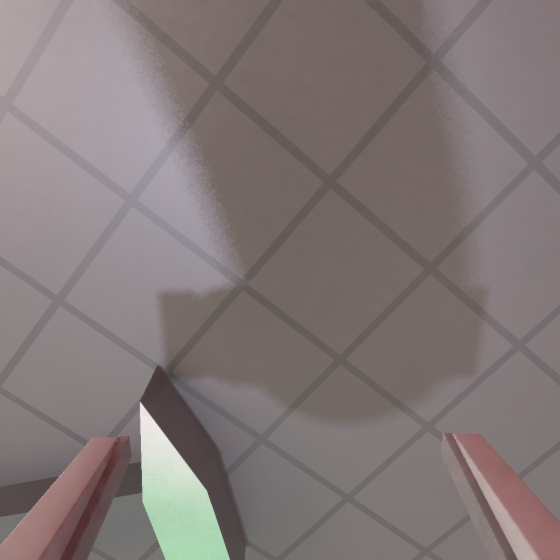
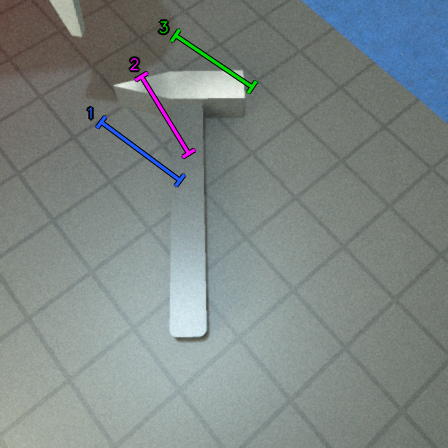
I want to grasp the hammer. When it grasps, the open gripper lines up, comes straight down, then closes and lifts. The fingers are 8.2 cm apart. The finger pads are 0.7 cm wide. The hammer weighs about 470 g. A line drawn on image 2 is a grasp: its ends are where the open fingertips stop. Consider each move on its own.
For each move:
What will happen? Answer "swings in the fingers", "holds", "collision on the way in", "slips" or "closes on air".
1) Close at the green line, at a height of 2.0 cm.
slips
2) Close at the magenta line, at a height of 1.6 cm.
collision on the way in
